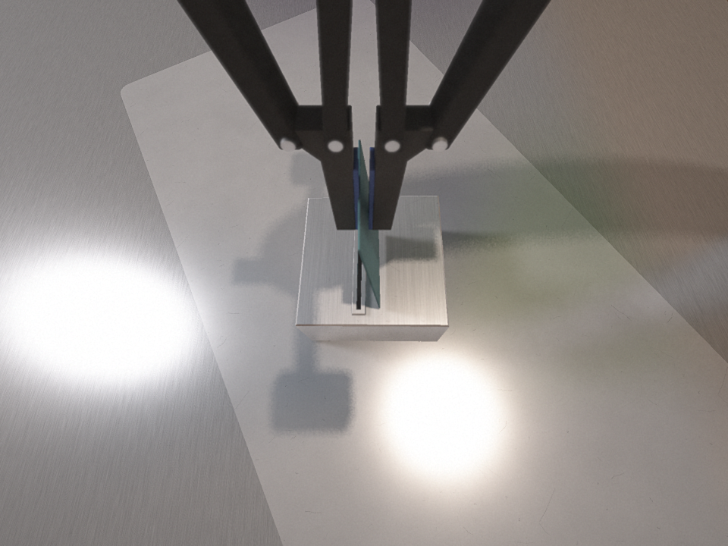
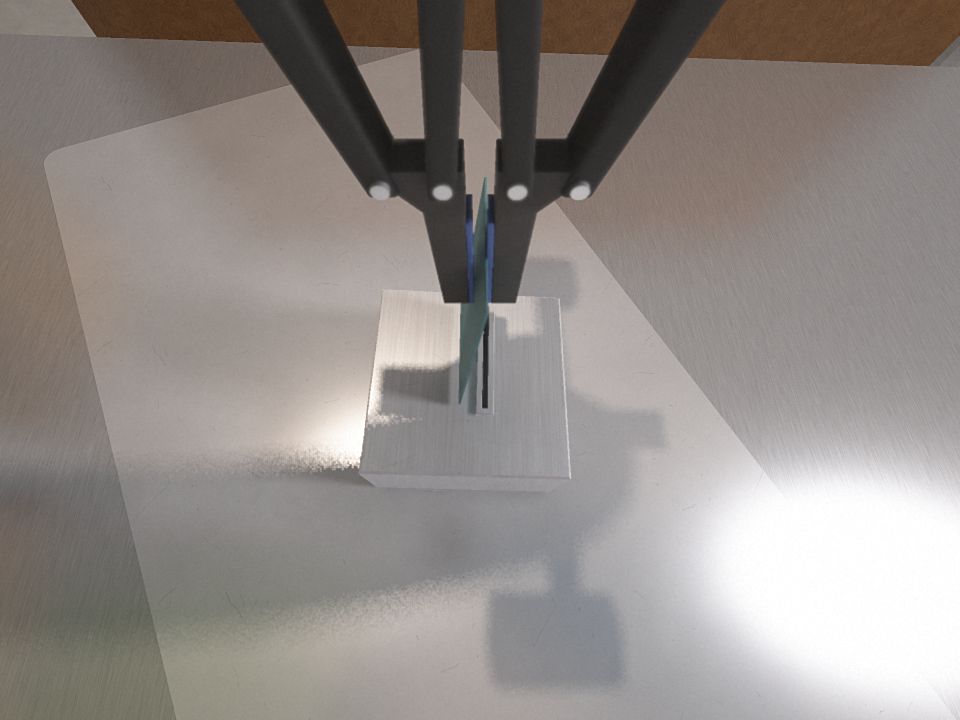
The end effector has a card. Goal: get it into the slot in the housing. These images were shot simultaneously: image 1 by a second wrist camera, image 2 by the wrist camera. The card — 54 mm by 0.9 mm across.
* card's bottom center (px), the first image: (378, 268)
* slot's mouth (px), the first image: (359, 268)
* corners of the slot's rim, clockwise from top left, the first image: (358, 231), (362, 231), (360, 309), (356, 309)
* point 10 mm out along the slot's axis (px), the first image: (358, 262)
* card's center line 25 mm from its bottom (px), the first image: (374, 252)
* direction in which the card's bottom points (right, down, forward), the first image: [0.14, 0.36, 0.92]
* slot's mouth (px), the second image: (485, 354)
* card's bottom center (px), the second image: (460, 352)
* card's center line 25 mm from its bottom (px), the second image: (465, 329)
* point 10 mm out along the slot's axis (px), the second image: (487, 346)
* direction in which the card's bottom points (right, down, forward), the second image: [-0.14, 0.40, 0.91]
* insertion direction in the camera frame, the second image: [-0.06, 0.39, 0.92]
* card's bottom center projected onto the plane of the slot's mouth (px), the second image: (460, 353)
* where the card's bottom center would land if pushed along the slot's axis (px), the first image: (378, 268)
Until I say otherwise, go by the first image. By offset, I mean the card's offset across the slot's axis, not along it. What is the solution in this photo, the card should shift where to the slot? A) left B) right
A
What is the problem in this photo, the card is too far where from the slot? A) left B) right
B
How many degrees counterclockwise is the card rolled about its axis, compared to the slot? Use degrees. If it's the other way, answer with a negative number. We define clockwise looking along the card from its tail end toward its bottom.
1
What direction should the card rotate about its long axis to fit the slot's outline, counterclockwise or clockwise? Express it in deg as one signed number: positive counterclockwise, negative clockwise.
-1
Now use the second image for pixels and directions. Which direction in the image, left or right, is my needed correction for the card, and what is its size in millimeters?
Right, 13 mm
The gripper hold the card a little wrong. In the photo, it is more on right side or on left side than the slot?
Left side
